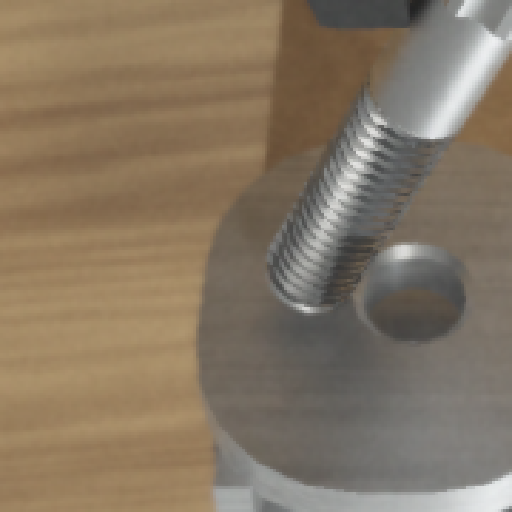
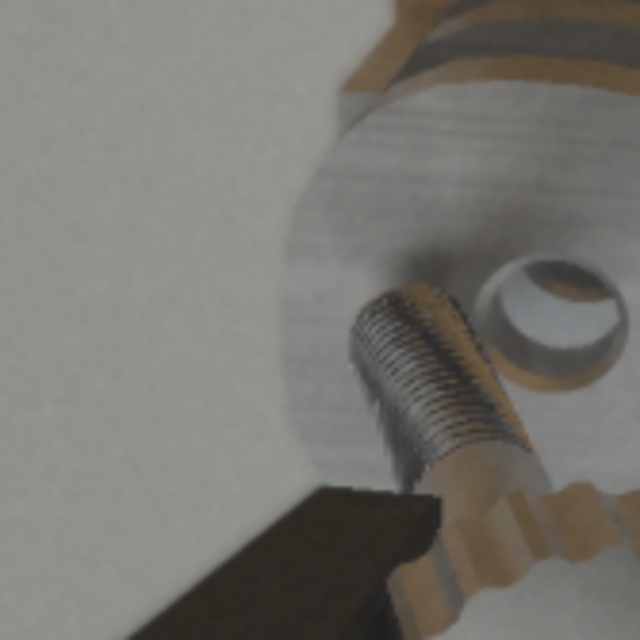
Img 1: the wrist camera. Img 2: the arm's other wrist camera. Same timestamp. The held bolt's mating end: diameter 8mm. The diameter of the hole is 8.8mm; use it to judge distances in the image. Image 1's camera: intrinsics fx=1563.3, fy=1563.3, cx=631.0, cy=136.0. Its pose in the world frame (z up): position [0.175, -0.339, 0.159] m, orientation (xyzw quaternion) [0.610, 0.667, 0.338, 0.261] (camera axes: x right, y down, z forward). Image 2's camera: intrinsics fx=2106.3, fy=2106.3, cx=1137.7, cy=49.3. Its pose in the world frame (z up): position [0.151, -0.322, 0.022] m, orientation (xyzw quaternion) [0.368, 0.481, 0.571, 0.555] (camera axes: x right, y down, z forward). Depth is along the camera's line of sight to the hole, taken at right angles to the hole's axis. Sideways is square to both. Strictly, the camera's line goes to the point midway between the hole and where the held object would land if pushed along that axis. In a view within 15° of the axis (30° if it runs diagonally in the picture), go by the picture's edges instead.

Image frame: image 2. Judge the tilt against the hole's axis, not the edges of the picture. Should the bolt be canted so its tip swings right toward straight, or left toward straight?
Right

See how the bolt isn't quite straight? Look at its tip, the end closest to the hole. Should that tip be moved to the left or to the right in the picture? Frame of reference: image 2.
Right

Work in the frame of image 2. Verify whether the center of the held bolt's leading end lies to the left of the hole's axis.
yes
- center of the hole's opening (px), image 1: [414, 293]
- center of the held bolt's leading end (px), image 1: [307, 275]
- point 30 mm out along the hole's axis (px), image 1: [419, 55]
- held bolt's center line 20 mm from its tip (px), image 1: [396, 131]
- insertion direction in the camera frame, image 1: [-0.12, 0.64, 0.76]
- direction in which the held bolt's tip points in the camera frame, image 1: [-0.47, 0.60, 0.65]
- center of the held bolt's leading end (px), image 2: [408, 336]
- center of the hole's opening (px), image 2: [551, 323]
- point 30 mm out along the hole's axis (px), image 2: [466, 544]
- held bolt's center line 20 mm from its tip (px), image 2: [466, 470]
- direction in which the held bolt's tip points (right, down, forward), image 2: [-0.46, -0.27, 0.84]
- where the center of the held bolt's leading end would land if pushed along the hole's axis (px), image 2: [417, 319]
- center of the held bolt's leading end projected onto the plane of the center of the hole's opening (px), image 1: [309, 294]
